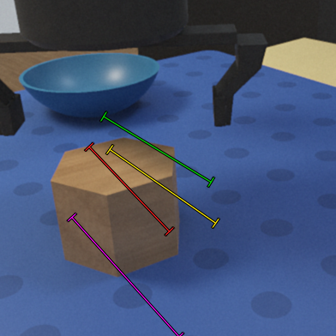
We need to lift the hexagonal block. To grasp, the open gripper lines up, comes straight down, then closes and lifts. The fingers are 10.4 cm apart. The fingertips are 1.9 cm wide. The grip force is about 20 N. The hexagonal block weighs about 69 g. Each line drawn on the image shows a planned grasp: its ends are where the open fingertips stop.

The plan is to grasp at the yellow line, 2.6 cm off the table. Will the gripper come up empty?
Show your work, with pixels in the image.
Open fingertips: (109, 149) and (215, 223)
Way in: clear.
The fingers overlap it by 1.7 cm from their tips.
Width at the pads: 5.4 cm
Once gripped, the pads press on it head-on.
Weight: about 69 g
Center of mass: (120, 202), 2.1 cm horizontally from the middle of where it's gripped
The pads can hold that.
Answer: No.
